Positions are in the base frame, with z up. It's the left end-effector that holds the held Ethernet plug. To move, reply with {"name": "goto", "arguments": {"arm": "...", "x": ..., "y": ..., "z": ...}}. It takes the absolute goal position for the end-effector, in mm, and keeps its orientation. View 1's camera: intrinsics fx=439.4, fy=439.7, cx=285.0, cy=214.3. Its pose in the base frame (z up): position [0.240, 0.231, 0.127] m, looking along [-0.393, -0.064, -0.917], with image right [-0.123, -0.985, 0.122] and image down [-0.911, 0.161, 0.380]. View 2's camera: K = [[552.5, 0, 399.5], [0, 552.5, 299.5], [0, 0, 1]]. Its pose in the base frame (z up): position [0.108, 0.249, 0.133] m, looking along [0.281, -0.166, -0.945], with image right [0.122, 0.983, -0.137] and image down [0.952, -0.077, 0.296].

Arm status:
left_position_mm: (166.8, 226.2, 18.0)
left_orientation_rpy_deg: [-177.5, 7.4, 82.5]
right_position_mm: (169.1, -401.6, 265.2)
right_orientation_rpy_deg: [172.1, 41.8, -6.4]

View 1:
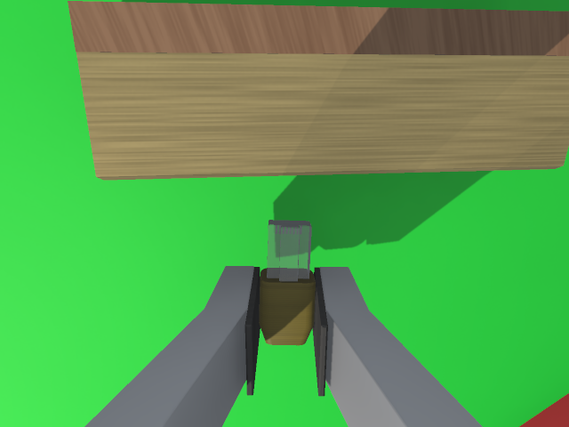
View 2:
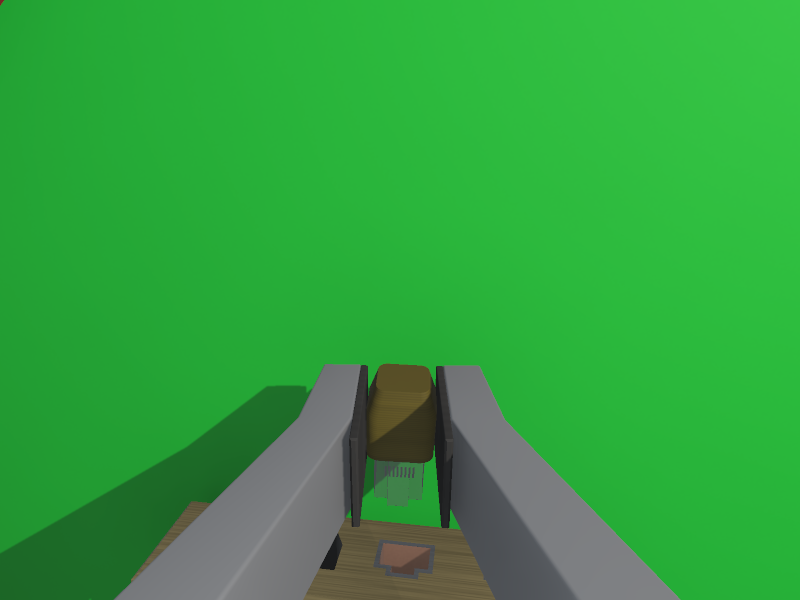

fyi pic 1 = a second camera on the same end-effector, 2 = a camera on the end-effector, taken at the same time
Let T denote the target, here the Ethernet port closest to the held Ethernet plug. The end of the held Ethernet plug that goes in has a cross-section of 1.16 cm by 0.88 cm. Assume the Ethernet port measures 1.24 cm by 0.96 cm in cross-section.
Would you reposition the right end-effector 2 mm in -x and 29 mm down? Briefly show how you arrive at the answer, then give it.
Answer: Now at (169.1, -401.6, 265.2)
Move by (-2.0, 0.0, -29.0)
x: 169.1 - 2.0 = 167.1
y: -401.6 + 0.0 = -401.6
z: 265.2 - 29.0 = 236.2
So: {"name": "goto", "arguments": {"arm": "right", "x": 167.1, "y": -401.6, "z": 236.2}}
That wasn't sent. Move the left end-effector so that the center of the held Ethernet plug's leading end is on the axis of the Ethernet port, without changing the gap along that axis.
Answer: {"name": "goto", "arguments": {"arm": "left", "x": 167.1, "y": 228.3, "z": 19.5}}
